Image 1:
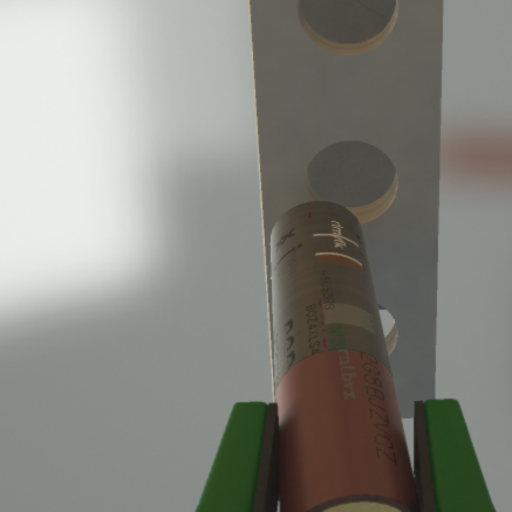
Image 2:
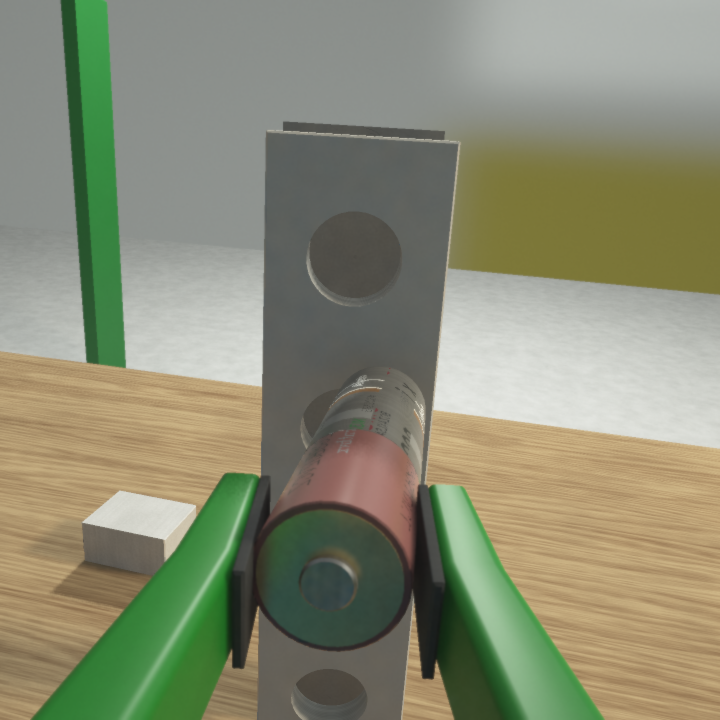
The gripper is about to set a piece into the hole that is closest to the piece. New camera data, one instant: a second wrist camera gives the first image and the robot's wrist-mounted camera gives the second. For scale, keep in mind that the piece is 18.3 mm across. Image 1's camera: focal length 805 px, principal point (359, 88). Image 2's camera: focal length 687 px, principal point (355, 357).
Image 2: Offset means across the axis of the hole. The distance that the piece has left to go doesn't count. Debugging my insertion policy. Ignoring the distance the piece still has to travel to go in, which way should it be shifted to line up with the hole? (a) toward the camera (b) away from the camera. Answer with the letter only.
b

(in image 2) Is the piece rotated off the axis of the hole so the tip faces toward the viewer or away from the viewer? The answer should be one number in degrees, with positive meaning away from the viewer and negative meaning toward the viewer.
6

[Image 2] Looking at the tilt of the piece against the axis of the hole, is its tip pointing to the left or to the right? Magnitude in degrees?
6° right
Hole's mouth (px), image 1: (351, 183)
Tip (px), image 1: (316, 238)
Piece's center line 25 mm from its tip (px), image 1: (327, 326)
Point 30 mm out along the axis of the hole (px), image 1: (350, 264)
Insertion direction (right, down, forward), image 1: [0.00, -0.34, 0.94]
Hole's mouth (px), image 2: (344, 429)
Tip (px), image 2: (380, 409)
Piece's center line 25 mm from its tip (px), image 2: (367, 453)
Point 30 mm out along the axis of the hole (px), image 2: (339, 501)
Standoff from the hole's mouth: 0.75 cm
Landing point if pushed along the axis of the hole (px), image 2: (379, 396)
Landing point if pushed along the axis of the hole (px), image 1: (318, 219)

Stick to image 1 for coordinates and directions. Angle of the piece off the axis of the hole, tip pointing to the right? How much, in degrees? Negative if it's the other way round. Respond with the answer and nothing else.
-7

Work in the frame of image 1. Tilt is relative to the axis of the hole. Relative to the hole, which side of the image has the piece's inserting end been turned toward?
Left
